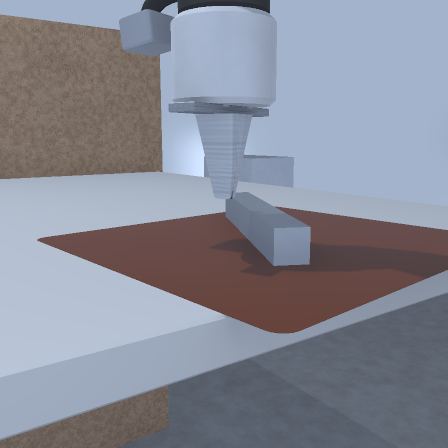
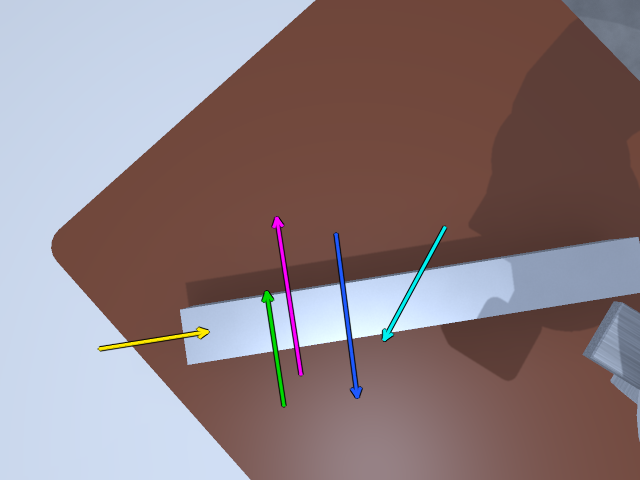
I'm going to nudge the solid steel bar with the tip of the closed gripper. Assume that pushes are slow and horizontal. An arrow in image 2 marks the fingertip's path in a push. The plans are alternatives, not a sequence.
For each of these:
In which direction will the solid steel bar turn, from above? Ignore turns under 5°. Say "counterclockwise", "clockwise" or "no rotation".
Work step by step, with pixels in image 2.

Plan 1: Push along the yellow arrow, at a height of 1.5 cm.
Center of mass: [409, 298]
Path: [100, 348] to [207, 331]
The line of the push goes through the center of mass.
That leaves almost no lever to turn it.
Answer: no rotation

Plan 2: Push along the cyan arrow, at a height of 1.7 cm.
Center of mass: [409, 298]
Path: [444, 227] to [384, 339]
Looking along the push, its line passes 0.2 cm right of the center of mass.
That leaves almost no lever to turn it.
Answer: no rotation
